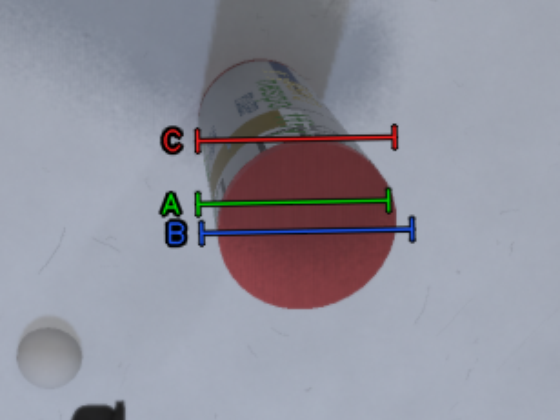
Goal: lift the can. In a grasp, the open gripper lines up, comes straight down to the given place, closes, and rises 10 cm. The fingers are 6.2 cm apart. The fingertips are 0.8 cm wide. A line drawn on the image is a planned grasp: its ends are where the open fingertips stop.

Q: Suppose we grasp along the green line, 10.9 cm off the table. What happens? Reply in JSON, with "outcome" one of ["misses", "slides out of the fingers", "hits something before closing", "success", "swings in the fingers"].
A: {"outcome": "success"}
